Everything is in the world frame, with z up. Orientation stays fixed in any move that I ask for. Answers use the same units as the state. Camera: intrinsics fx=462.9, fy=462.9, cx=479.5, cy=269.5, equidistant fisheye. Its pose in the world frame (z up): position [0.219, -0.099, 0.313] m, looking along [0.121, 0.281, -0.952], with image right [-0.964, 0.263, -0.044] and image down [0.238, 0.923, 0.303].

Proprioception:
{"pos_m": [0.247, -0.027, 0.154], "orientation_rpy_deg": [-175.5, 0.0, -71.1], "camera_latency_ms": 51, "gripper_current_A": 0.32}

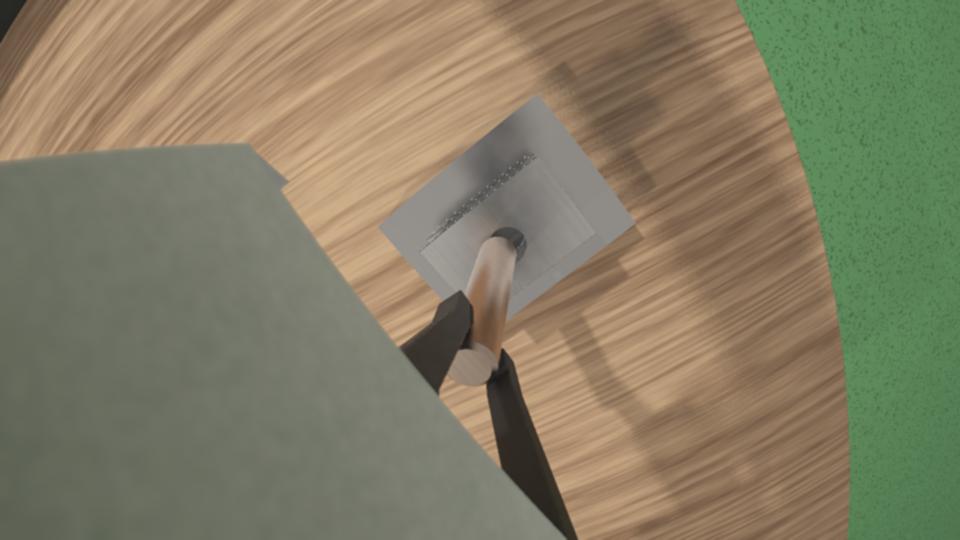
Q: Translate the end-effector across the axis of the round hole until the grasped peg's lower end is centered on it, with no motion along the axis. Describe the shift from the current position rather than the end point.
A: [-0.006, -0.002, 0.000]

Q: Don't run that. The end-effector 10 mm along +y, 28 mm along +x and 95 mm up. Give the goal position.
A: [0.275, -0.017, 0.249]
